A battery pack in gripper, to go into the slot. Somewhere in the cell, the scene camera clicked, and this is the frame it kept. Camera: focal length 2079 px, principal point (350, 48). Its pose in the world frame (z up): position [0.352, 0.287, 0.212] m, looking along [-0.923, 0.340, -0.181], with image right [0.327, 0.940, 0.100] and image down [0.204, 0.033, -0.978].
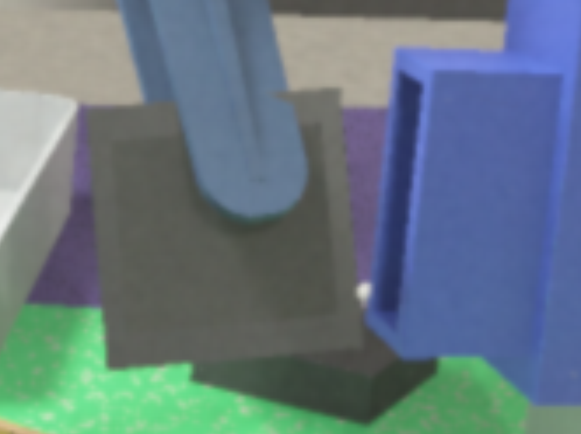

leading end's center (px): (349, 217)
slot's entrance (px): (397, 200)
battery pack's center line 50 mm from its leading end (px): (126, 237)
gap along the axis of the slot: 13.2 mm
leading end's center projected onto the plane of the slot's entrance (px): (404, 217)

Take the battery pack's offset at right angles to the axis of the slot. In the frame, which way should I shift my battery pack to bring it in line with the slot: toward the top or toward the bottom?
top

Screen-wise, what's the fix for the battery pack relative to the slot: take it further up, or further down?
Take it further up on the screen.

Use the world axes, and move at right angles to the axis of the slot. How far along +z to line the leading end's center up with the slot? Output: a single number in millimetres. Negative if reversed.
2.5

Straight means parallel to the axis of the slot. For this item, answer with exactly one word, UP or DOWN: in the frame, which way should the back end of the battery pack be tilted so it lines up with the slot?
UP

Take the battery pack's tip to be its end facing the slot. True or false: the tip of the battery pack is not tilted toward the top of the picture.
False

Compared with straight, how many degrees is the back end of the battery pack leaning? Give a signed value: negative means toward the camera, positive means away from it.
+15°

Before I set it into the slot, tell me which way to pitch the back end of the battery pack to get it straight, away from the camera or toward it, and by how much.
Toward the camera by 15°

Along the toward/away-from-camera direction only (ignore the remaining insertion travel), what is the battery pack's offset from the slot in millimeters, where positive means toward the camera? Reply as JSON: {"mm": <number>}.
{"mm": 4.2}

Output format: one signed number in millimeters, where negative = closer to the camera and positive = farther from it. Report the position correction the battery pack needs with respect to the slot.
4.2

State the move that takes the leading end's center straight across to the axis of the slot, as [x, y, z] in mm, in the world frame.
[-5.0, 0.0, 2.5]

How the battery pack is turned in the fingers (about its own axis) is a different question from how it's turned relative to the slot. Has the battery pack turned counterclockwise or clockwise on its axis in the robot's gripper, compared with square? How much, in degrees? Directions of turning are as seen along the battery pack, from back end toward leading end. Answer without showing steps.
clockwise, 21°

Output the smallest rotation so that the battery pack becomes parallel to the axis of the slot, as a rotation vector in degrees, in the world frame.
[-10, 0, 13]

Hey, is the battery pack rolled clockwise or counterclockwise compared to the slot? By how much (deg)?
counterclockwise, 18°
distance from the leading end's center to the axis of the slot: 5.6 mm
